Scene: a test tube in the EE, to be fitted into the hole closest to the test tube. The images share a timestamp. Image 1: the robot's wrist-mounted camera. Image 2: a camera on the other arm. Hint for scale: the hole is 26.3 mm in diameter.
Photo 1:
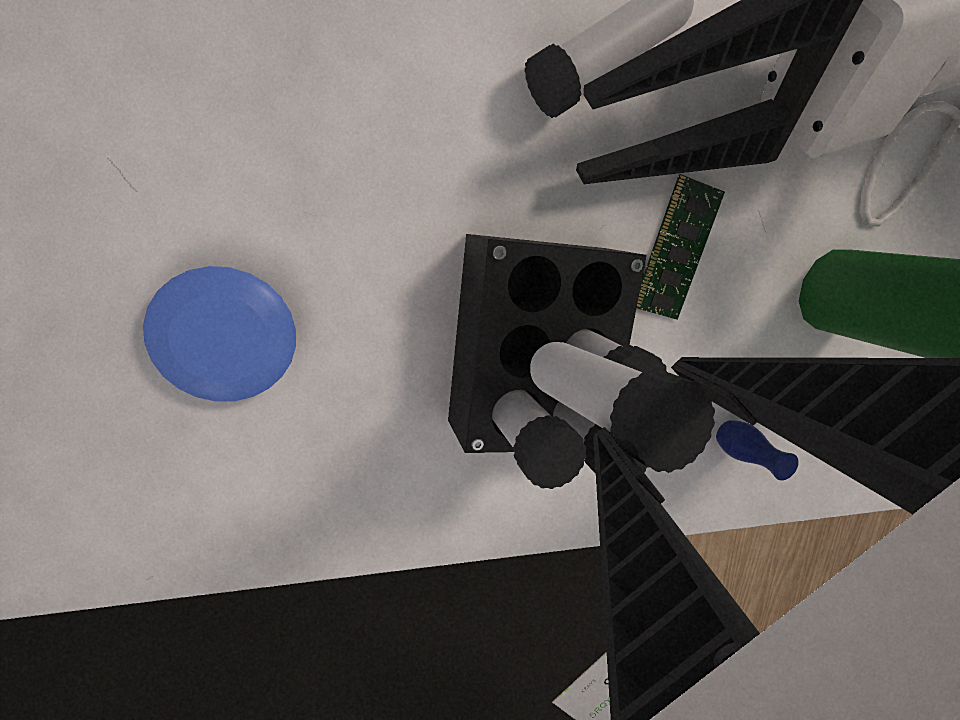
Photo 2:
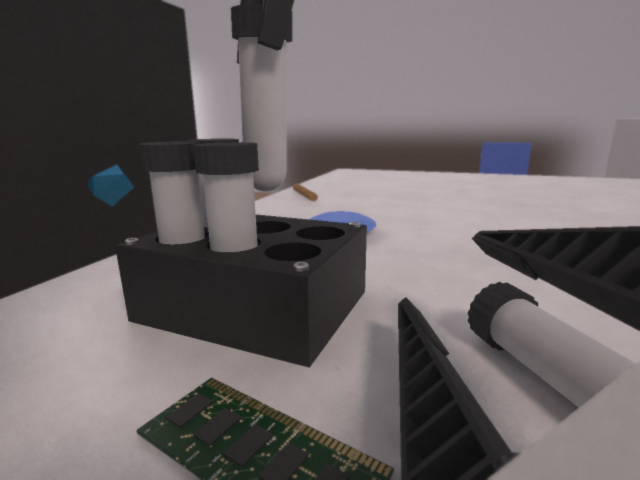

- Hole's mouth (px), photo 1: (525, 351)
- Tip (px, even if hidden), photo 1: (545, 362)
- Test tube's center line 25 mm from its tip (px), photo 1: (573, 376)
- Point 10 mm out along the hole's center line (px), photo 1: (533, 357)
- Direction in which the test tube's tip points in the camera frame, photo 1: [-0.32, -0.21, 0.92]
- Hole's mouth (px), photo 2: (267, 226)
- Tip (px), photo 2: (265, 190)
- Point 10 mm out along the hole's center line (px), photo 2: (266, 209)
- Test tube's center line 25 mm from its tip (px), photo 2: (264, 143)
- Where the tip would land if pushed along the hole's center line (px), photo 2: (267, 227)
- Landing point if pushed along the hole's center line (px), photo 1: (528, 350)
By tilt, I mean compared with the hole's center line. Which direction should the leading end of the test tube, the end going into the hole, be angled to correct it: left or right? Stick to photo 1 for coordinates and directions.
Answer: right
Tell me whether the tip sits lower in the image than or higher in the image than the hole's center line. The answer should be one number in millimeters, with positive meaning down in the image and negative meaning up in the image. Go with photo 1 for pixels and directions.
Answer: -0.6
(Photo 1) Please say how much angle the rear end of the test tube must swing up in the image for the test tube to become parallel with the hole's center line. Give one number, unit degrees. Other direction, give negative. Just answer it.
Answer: -4
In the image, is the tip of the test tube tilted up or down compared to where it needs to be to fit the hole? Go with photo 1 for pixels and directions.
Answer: down
